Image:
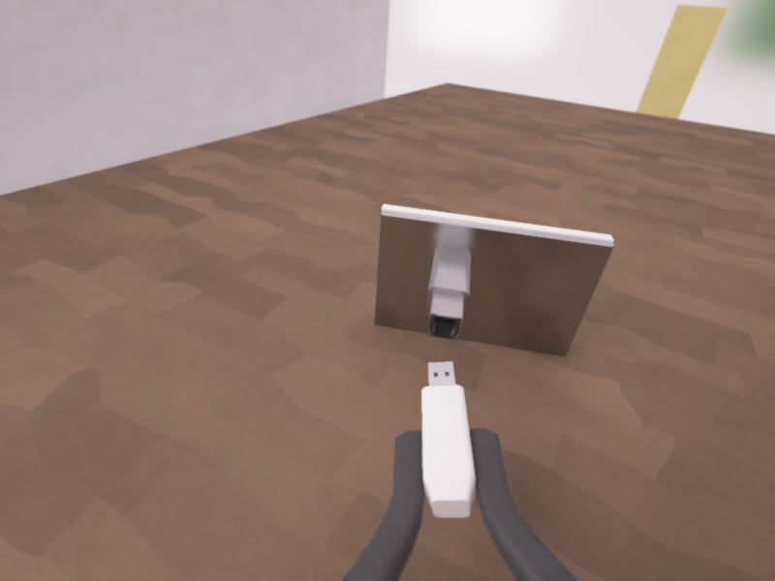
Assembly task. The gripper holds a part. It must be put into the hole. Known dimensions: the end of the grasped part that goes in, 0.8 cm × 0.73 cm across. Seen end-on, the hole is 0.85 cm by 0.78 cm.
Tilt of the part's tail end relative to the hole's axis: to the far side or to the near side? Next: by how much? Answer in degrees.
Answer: Near side, 1.1 degrees
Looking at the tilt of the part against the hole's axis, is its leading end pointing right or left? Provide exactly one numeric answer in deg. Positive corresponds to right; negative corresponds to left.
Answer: -7.1
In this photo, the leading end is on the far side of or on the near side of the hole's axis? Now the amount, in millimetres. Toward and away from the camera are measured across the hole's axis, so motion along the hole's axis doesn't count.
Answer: Far side, 9 mm
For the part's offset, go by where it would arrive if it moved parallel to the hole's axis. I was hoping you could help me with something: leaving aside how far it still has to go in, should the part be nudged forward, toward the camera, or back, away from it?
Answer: forward
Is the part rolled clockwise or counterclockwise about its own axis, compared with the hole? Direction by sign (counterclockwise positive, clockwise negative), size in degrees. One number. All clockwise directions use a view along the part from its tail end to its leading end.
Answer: +11.5
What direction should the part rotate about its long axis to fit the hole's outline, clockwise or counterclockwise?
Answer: Clockwise
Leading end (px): (441, 369)
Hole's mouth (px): (444, 327)
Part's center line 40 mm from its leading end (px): (449, 483)
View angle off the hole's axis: 39.3 degrees
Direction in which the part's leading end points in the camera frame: [0.06, -0.55, 0.83]
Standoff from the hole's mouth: 12 mm
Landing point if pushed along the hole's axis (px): (443, 345)
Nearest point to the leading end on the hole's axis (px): (441, 350)
